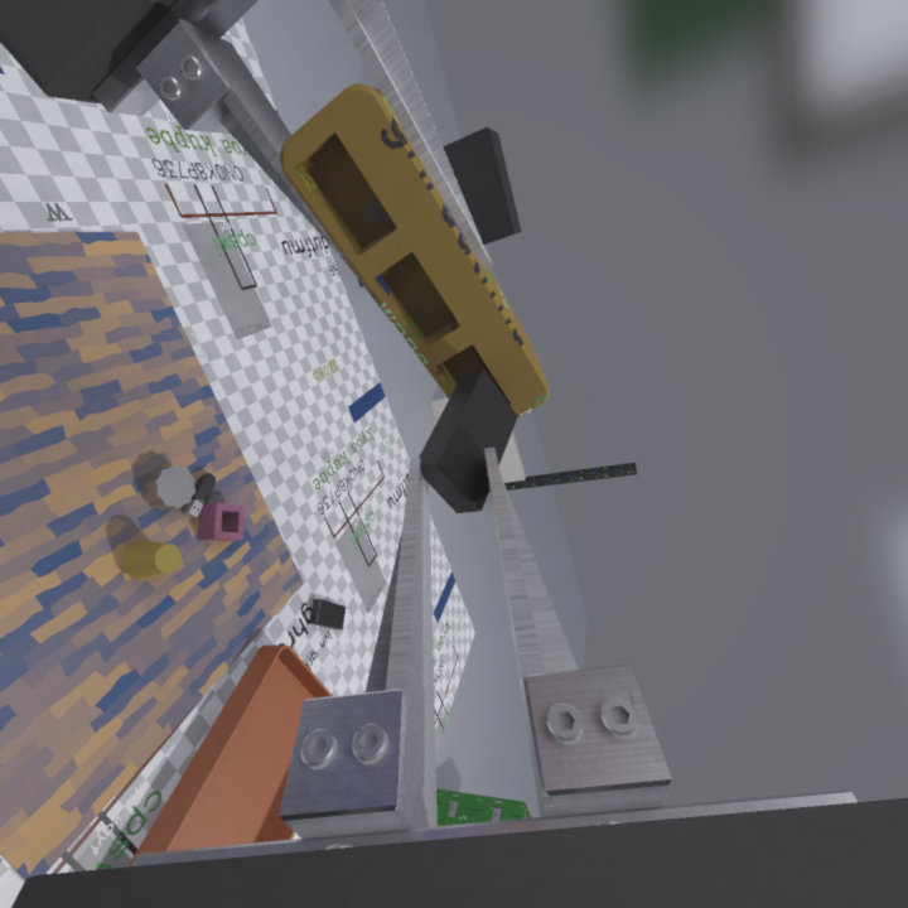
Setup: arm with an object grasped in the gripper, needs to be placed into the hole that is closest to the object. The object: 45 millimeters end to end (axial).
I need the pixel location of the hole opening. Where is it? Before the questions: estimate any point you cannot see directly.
[474, 385]
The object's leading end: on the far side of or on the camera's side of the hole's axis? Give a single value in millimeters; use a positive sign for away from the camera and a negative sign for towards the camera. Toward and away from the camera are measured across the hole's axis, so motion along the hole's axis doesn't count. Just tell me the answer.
+3.2
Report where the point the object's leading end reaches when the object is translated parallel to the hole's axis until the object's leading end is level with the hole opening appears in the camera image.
[489, 390]
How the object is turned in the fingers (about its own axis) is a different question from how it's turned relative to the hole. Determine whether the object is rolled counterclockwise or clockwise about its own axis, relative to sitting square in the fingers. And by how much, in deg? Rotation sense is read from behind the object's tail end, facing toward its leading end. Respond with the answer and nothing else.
counterclockwise, 29 deg
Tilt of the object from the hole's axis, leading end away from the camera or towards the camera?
towards
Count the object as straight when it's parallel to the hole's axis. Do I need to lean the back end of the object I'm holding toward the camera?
Yes.
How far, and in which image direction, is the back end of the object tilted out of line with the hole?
25° to the left
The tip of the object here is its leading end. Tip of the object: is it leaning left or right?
Right.
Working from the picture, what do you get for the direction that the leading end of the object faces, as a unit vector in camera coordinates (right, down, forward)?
[0.35, -0.73, 0.59]
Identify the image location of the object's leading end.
[490, 394]
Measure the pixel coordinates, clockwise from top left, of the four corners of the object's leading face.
[465, 375], [483, 369], [515, 413], [497, 418]
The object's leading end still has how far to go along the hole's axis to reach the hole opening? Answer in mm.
3.1 mm
